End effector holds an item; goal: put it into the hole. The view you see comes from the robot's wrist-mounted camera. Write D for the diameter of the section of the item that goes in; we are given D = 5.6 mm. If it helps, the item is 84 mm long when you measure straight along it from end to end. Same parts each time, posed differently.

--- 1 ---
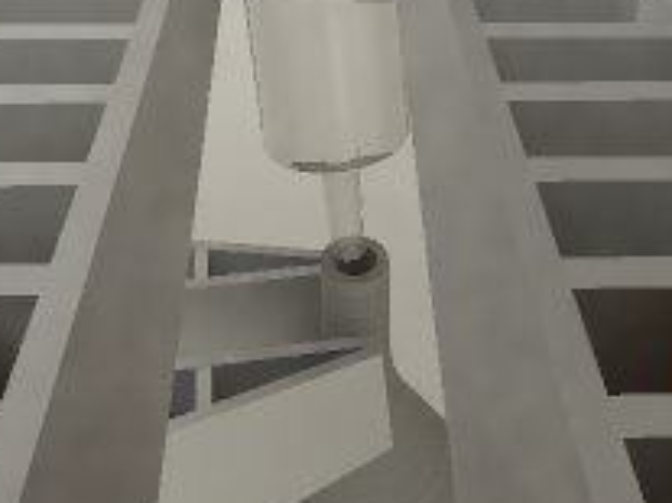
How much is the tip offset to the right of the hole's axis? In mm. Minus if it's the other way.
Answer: -0.8

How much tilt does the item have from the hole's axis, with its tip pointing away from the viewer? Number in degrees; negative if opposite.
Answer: -7

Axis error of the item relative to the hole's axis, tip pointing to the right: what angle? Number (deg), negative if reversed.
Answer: 4

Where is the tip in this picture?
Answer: (348, 250)

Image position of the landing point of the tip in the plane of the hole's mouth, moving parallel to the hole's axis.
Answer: (349, 268)

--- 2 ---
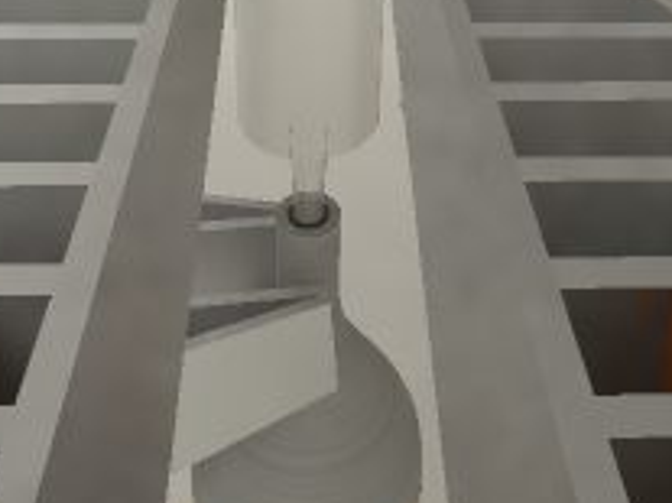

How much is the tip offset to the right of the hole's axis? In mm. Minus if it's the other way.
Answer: 0.0

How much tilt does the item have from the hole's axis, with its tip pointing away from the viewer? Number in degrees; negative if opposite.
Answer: 0

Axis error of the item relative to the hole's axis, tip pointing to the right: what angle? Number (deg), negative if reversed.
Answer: 0

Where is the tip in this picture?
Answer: (308, 212)

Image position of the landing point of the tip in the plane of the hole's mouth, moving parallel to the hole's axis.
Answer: (308, 213)

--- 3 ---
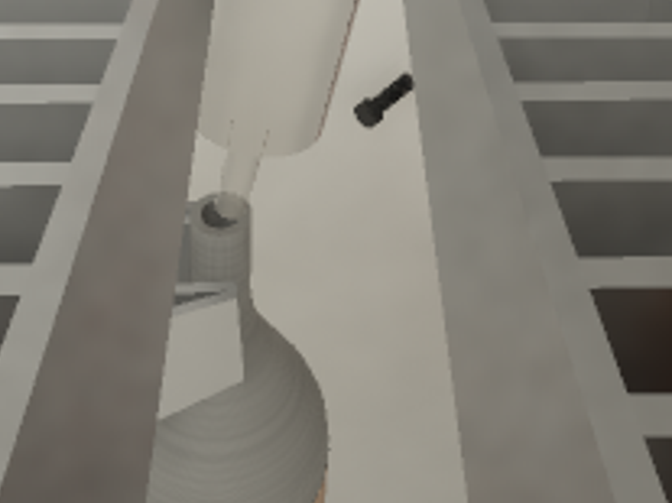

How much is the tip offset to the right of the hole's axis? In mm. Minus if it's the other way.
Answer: 1.3

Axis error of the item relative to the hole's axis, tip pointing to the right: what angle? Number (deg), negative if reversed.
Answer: -10

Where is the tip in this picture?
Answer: (230, 208)

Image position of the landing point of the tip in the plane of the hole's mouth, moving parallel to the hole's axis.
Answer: (229, 250)

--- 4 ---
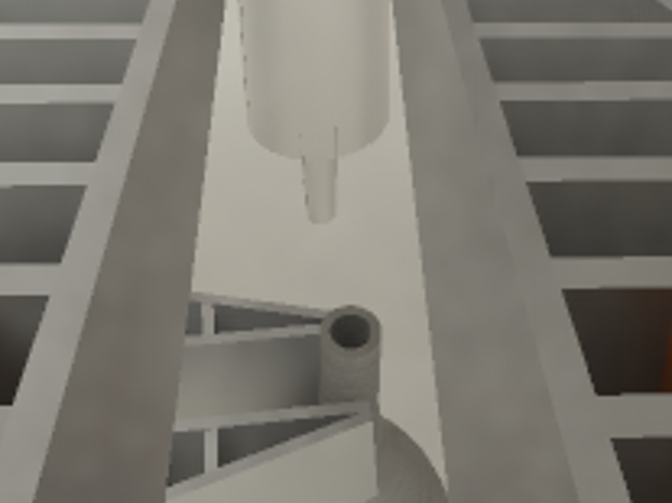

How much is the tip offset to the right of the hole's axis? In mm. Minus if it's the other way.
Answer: -4.8

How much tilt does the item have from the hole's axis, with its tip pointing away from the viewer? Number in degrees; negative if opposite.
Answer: -2

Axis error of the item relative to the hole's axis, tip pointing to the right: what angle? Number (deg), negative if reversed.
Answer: 2

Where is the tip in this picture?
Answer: (321, 213)

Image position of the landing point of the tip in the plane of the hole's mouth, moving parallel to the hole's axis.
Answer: (320, 316)

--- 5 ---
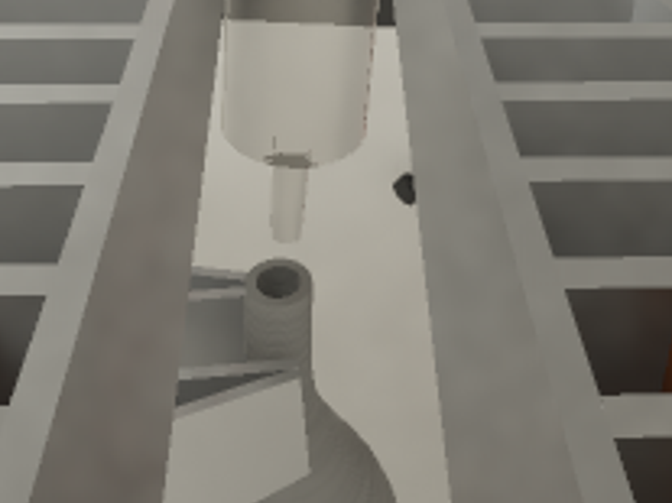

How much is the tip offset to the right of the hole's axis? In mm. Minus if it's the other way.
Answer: 1.1

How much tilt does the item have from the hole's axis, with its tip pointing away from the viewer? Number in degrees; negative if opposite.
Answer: 0

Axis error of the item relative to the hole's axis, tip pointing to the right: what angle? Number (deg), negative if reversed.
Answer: -3

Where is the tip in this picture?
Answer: (286, 233)

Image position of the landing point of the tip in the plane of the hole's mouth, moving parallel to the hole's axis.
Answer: (286, 264)

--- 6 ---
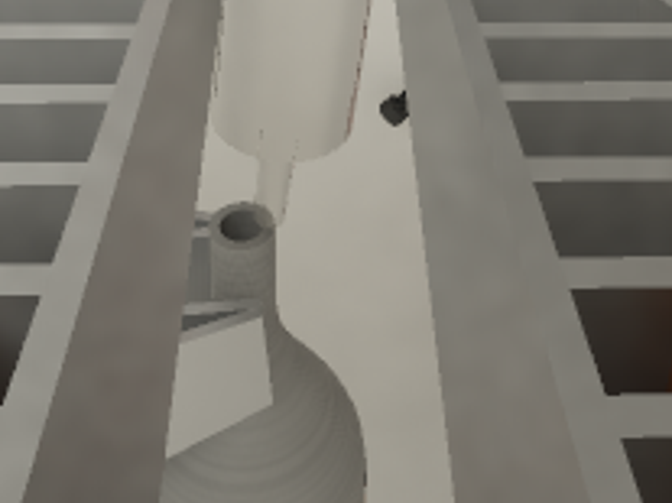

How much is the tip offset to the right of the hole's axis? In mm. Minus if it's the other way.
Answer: 4.0

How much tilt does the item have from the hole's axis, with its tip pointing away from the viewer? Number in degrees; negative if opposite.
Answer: -1

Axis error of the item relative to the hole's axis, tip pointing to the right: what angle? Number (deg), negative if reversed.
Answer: -6

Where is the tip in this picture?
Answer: (269, 218)

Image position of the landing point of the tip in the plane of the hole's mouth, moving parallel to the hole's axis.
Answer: (269, 220)

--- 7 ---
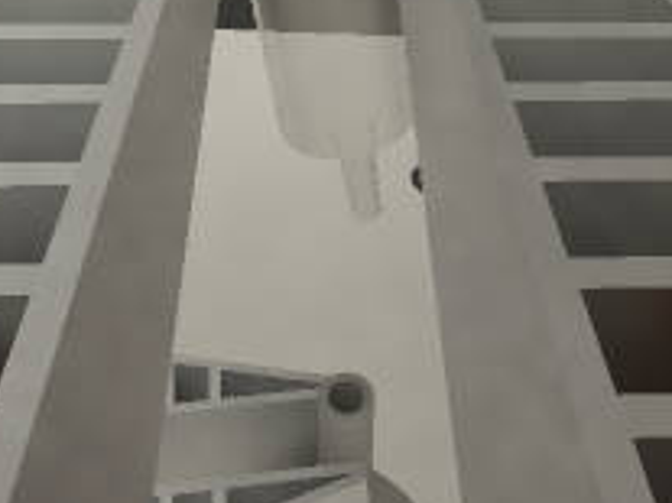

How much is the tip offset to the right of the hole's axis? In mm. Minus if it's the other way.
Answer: 2.3

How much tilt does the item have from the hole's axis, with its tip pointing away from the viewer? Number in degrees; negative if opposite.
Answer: 0

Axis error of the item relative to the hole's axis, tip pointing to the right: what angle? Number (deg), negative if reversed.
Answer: 9

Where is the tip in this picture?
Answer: (366, 211)

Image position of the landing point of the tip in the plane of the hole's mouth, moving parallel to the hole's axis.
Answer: (359, 419)

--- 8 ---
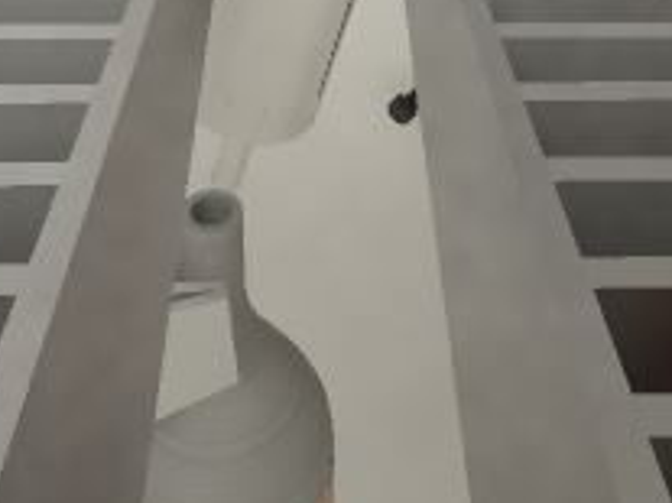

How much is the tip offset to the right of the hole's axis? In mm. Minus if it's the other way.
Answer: 2.3

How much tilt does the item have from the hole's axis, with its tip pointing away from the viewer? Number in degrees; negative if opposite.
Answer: 7

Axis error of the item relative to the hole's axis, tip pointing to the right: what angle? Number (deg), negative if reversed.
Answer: -13

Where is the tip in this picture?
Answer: (225, 181)

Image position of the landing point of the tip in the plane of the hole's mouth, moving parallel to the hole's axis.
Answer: (226, 206)
